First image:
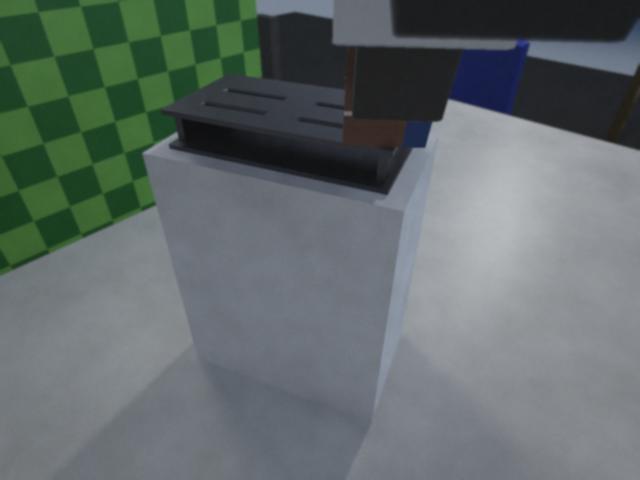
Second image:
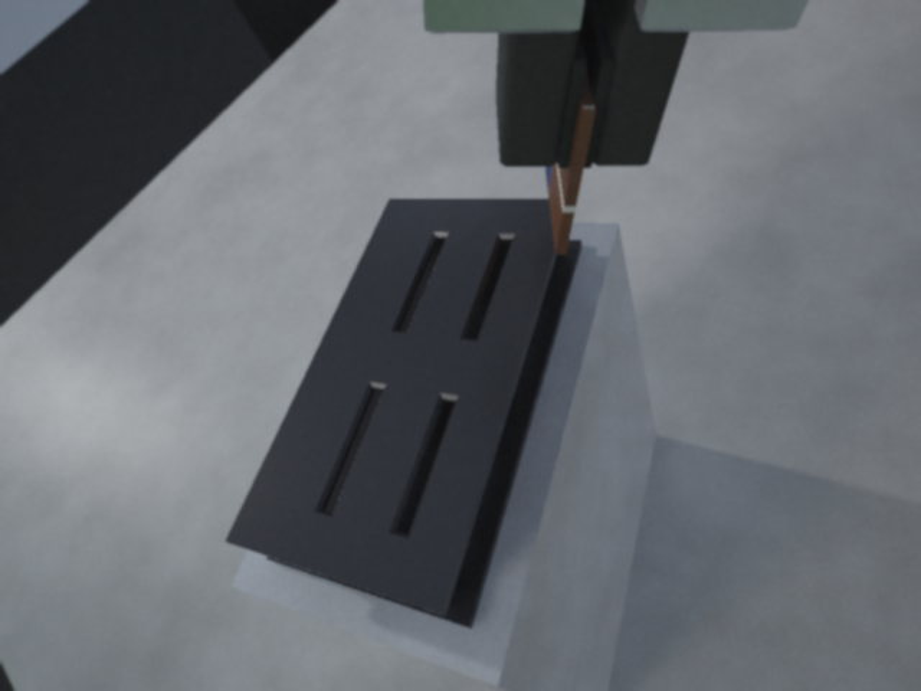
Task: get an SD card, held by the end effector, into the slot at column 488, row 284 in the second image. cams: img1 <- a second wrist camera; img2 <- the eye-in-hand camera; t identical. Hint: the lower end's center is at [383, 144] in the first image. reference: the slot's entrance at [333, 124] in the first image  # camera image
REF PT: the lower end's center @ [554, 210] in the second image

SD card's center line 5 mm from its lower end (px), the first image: [385, 131]
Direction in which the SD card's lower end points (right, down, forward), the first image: [0.00, 0.55, 0.83]
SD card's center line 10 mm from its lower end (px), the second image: [561, 171]
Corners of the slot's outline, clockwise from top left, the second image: [500, 236], [511, 236], [475, 337], [464, 336]
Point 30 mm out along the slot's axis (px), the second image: [433, 171]
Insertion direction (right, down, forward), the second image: [0.32, 0.52, 0.79]
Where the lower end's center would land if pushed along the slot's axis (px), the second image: [555, 212]
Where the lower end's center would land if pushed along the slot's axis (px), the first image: [383, 146]
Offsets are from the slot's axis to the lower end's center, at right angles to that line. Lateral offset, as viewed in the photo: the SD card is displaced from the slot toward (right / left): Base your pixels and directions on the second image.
Right
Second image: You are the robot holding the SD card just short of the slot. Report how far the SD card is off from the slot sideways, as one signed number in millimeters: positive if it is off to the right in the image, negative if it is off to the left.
+17 mm
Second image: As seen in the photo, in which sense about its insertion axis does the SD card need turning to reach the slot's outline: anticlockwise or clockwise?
clockwise
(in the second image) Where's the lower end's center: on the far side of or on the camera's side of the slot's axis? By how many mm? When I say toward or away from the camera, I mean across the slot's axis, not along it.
12 mm to the far side
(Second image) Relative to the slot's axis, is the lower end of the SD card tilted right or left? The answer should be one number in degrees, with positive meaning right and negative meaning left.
-18
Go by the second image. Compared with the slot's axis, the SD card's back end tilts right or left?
Right
